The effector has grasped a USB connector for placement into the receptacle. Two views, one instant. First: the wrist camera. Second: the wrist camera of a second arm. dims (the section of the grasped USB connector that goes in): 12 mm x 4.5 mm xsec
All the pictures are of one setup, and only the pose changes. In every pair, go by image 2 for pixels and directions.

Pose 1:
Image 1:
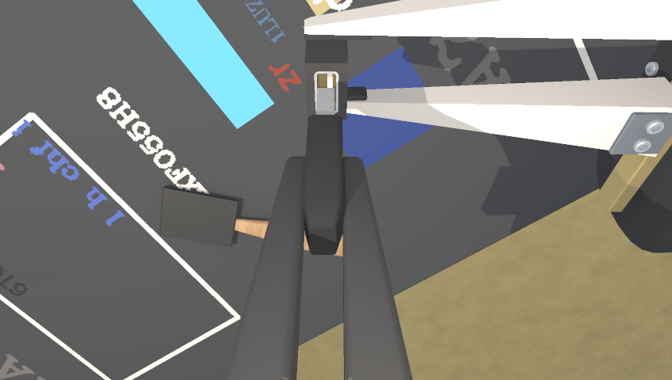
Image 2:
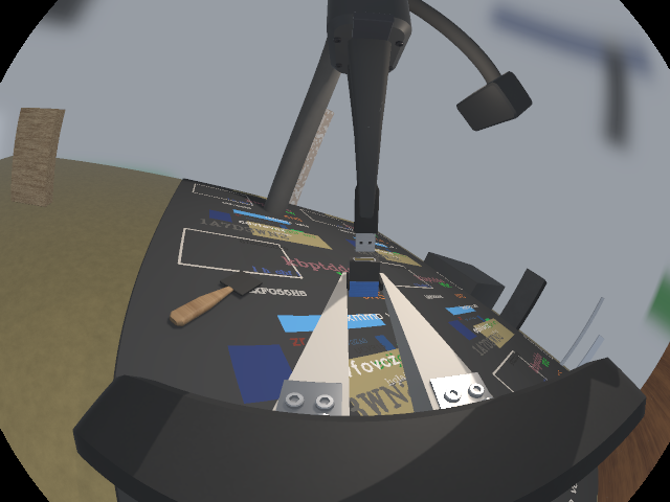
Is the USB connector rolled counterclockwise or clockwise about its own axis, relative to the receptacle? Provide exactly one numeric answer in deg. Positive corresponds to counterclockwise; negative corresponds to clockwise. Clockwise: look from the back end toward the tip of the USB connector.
0

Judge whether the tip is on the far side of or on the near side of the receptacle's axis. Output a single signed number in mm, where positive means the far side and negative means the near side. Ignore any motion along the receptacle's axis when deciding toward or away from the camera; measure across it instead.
0.0

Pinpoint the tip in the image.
(364, 250)

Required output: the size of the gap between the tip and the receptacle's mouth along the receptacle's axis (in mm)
5.6 mm

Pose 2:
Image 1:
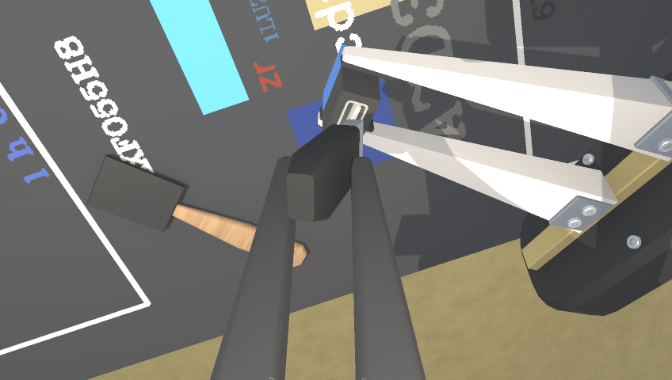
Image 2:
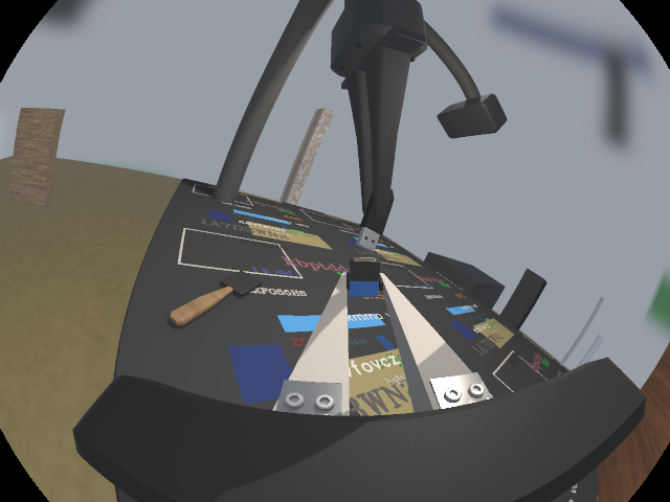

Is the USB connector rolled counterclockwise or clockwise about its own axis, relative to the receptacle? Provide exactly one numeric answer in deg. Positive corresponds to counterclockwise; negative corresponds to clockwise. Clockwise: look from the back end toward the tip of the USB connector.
22

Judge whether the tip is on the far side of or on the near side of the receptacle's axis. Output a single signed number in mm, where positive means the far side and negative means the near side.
-1.5

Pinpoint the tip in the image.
(364, 248)

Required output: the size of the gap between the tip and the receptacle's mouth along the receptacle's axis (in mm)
7.6 mm
